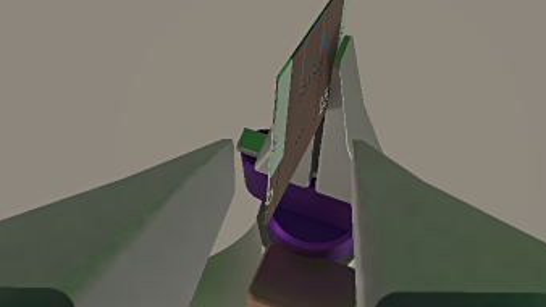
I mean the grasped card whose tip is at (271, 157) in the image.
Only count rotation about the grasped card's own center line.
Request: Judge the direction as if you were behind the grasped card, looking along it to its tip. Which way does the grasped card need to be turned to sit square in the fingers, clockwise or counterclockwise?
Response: Counterclockwise
